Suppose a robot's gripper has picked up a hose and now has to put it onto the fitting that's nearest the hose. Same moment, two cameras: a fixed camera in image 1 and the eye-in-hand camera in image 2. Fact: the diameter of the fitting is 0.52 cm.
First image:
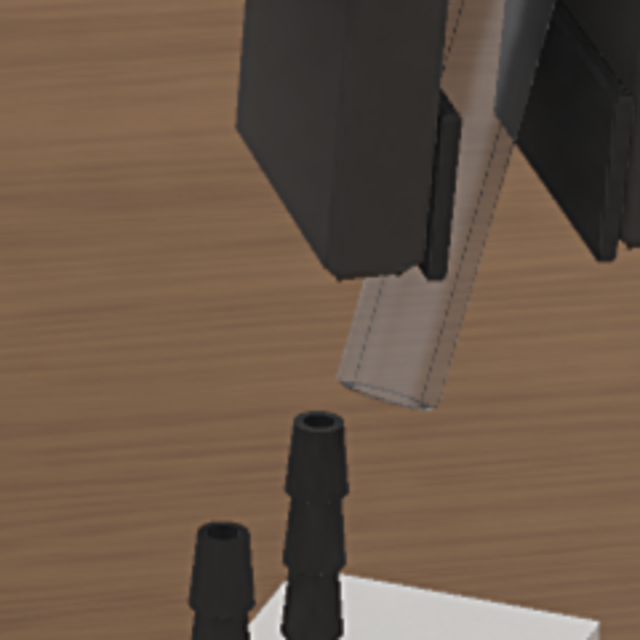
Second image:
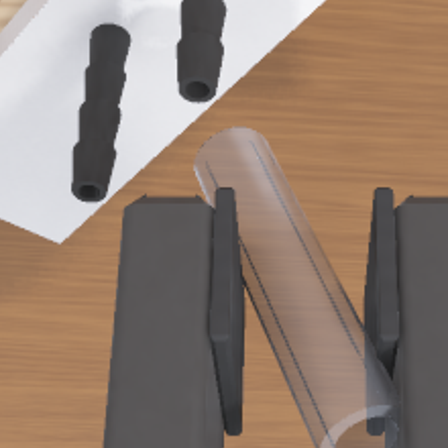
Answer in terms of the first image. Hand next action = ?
Swing the hose's tail end 14° left and 17° to the near side, pivoting on its leading end. Move the hose 5 mm left and 4 mm to the far side. Then guide it straight on.
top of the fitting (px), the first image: [318, 421]
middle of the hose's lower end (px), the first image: [386, 395]
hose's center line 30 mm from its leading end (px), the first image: [491, 29]
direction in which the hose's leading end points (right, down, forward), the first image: [-0.28, 0.95, 0.15]
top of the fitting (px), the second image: [197, 90]
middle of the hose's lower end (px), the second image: [231, 157]
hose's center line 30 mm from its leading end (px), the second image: [326, 355]
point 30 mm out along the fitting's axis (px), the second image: [179, 332]
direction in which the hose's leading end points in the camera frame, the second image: [-0.32, -0.61, 0.72]
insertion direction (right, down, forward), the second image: [0.00, -0.78, 0.62]
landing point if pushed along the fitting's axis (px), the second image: [232, 127]
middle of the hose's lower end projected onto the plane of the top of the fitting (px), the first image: [384, 446]

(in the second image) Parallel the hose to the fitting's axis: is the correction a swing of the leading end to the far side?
no

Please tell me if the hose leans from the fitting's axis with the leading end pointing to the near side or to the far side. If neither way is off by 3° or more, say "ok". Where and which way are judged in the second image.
far side

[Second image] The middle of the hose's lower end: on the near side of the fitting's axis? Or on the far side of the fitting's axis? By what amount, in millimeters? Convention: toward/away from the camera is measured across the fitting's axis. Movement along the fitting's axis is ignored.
far side, 5 mm

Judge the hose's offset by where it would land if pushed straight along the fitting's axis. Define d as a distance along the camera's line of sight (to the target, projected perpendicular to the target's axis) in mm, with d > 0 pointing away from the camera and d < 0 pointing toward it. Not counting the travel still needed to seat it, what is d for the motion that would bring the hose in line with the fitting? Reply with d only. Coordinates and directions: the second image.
-5
